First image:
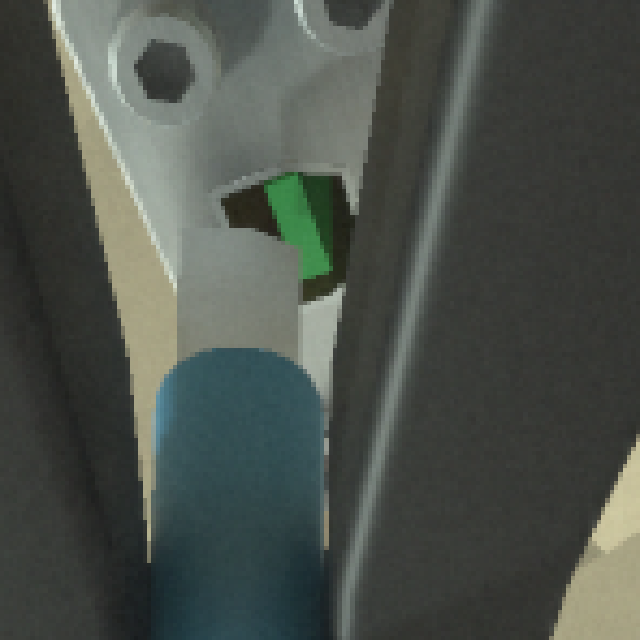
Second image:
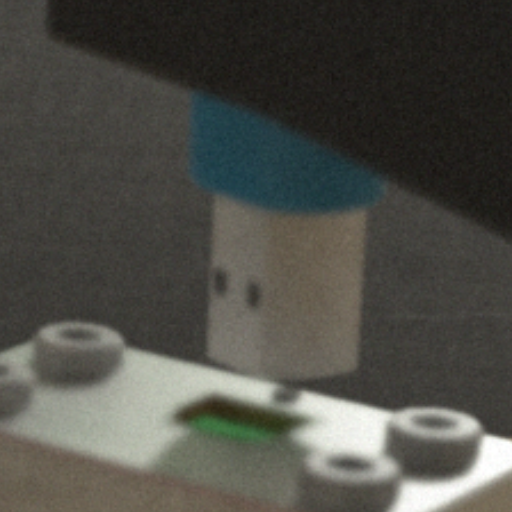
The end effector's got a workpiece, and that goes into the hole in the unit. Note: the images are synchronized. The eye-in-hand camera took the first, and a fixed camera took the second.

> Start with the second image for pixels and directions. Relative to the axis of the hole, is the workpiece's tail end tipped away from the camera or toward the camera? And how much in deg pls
0 degrees
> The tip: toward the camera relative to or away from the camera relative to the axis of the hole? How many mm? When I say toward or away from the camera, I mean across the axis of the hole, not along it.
Away, 2.7 mm
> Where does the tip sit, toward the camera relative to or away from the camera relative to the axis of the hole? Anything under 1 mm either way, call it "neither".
Away
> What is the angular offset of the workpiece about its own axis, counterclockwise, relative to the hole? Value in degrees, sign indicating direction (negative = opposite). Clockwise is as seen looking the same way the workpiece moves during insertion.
-20
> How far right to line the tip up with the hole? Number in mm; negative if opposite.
-2.4
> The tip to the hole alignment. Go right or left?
Left
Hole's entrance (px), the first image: (298, 239)
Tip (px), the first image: (241, 288)
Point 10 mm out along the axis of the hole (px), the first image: (297, 366)
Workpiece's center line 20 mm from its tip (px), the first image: (239, 552)
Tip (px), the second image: (275, 362)
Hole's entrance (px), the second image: (236, 419)
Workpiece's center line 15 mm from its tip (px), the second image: (287, 146)
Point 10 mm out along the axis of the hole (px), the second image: (244, 275)
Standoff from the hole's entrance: 3.3 mm
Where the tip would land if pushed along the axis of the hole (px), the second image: (272, 409)
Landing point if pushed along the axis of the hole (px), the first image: (241, 247)
